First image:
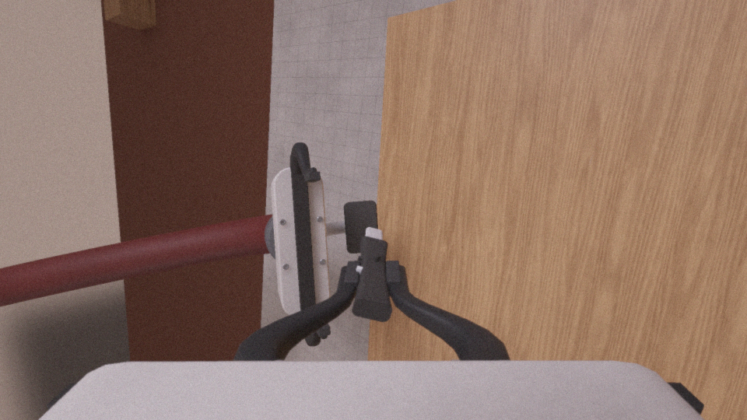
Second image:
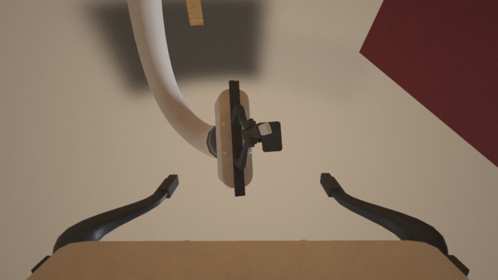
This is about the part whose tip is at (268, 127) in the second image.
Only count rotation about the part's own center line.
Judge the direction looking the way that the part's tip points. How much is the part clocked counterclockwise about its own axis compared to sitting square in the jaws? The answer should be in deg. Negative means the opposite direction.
-16
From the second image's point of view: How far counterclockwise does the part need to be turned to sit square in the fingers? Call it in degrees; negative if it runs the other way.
-16
